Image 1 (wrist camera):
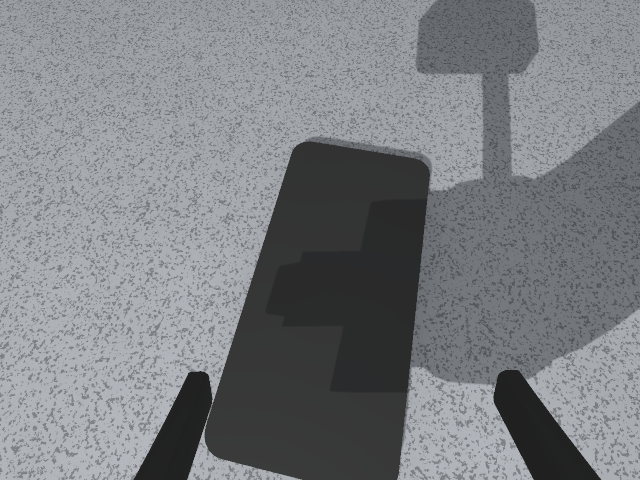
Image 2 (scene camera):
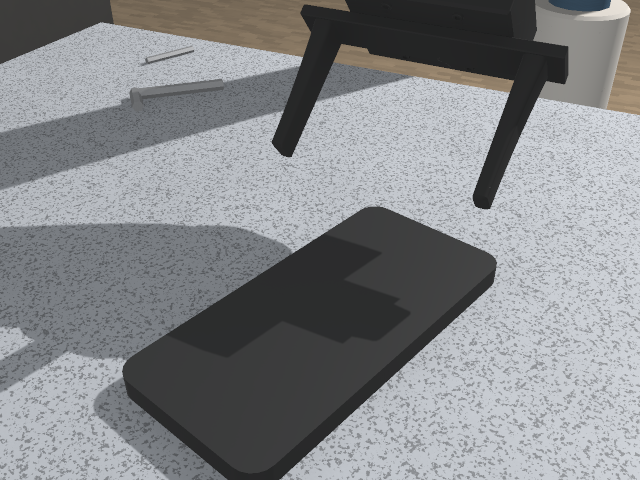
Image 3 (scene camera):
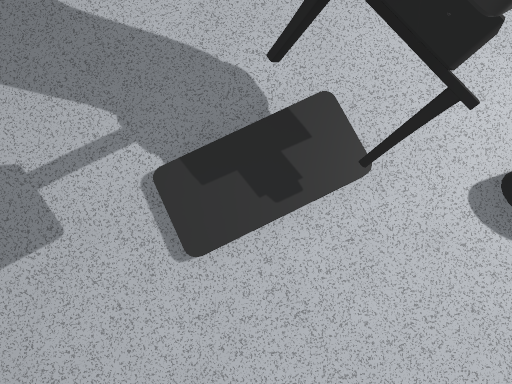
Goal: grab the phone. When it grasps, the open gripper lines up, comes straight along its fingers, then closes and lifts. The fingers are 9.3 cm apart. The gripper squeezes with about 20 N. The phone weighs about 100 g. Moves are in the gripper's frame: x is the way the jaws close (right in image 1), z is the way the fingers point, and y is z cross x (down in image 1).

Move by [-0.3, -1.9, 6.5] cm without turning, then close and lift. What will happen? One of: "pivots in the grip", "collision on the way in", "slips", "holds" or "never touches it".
never touches it

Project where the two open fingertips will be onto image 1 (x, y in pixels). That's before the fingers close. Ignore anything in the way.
[235, 250] and [435, 248]

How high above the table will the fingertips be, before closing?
2.2 cm
